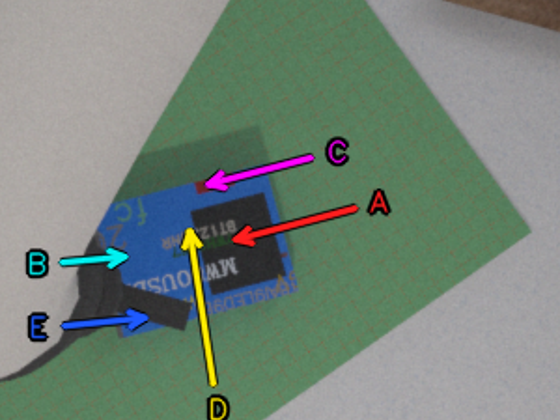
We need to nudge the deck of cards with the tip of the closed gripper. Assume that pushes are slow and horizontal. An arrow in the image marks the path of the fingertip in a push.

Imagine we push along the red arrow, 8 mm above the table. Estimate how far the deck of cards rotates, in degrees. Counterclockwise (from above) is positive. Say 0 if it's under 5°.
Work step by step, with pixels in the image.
The push goes from (354, 208) to (236, 239).
In the image, it goes mostly left.
The center of mass is at (192, 250).
The push's line passes through the center of mass.
Pushing left, through the center of mass, slides it with almost no turn.
Answer: 0
